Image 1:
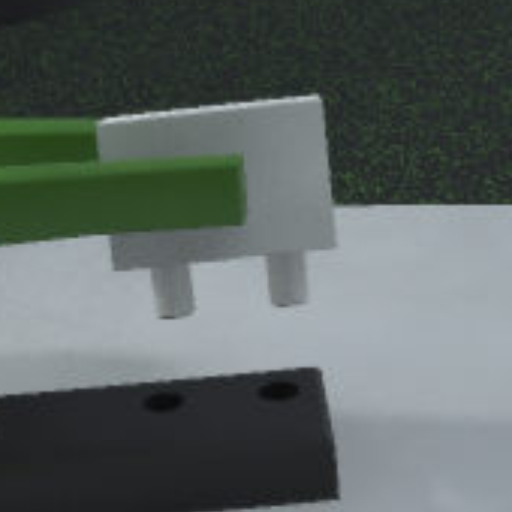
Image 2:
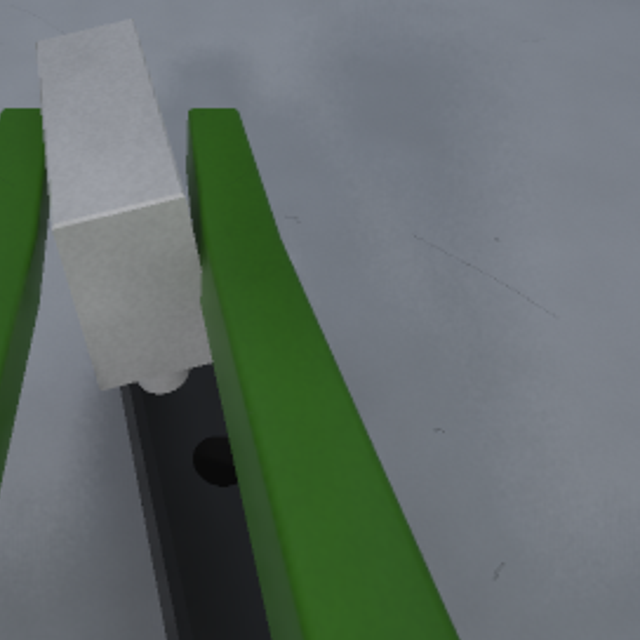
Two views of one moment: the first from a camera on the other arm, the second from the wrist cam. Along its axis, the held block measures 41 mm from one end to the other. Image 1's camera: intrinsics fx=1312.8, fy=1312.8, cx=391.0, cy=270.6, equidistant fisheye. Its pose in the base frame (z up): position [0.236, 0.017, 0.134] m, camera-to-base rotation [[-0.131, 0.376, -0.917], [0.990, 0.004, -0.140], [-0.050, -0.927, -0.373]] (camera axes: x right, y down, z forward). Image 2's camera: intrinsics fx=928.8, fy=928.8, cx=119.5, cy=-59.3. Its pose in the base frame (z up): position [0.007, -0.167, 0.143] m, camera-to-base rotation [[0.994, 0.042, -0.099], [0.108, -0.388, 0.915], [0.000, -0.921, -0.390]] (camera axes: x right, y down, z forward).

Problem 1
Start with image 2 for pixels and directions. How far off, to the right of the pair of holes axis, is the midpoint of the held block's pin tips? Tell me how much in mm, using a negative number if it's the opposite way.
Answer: -8.9

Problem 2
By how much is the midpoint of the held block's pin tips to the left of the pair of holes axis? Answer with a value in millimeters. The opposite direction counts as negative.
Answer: +8.9

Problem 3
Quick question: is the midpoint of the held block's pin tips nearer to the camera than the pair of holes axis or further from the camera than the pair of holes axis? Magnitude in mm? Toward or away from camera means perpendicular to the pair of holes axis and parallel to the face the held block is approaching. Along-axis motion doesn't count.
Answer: Further, 2.1 mm

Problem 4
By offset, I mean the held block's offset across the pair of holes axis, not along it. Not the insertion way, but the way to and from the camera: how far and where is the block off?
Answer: 2.1 mm too far from the camera

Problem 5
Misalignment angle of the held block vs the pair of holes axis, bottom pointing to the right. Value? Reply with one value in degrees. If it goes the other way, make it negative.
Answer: +11

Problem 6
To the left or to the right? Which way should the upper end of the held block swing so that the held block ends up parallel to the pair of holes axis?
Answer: Right

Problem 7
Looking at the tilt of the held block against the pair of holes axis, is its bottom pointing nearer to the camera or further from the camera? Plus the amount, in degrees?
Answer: Further, 4°

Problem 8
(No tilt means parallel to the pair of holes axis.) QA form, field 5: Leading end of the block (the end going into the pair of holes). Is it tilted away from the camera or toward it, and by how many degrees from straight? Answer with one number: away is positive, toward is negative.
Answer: 4°

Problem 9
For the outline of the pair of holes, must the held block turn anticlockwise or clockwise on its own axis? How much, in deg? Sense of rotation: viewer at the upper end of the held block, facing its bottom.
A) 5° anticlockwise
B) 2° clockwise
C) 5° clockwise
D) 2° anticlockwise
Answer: D

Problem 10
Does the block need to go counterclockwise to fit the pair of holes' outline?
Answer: Yes

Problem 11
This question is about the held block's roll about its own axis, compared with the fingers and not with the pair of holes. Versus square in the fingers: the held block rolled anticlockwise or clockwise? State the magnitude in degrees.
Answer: Anticlockwise, 7°
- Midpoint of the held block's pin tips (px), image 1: (232, 308)
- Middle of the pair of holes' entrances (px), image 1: (221, 396)
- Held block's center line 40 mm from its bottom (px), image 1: (210, 113)
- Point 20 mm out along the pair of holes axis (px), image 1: (210, 306)
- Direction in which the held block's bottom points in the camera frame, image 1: [0.09, 0.98, 0.18]
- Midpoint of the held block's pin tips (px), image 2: (150, 311)
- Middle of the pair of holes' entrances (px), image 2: (202, 396)
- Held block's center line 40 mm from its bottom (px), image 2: (100, 112)
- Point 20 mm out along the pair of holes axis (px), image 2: (207, 303)
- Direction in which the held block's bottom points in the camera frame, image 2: [0.19, 0.88, 0.43]
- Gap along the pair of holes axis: 15.6 mm
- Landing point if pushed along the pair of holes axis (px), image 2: (149, 382)
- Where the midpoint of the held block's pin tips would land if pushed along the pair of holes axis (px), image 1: (240, 377)
